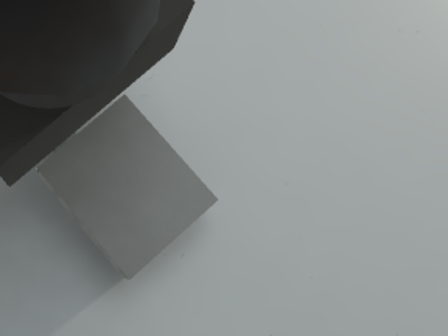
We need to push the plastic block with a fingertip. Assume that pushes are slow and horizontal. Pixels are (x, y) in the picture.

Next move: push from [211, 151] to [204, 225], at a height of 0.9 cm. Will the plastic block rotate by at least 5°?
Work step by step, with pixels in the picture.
In the picture, it goes mostly down.
The center of mass is at [124, 188].
The push's line passes right of the center of mass.
Pushing down, right of the center of mass, turns it clockwise.
Answer: Yes
